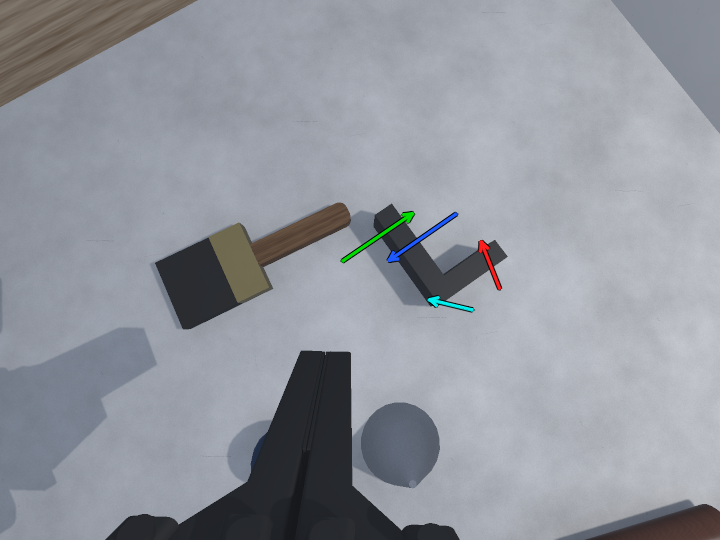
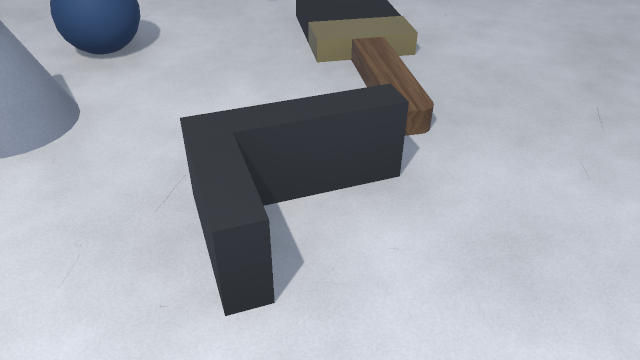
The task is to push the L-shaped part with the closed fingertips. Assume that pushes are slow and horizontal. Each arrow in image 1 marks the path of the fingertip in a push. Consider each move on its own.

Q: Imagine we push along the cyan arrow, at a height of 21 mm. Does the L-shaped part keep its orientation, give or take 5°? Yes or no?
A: No

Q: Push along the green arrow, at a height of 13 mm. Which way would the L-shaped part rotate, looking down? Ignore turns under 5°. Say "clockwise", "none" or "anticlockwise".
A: clockwise
